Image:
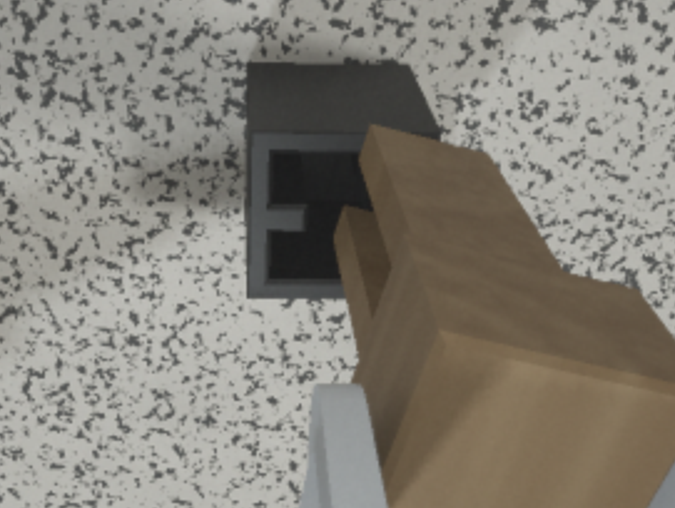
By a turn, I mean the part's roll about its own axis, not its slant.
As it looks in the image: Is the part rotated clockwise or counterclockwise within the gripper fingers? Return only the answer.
Clockwise
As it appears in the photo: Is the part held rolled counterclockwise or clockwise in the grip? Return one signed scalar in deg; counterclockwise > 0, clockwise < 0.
-13
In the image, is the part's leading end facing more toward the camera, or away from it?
Away
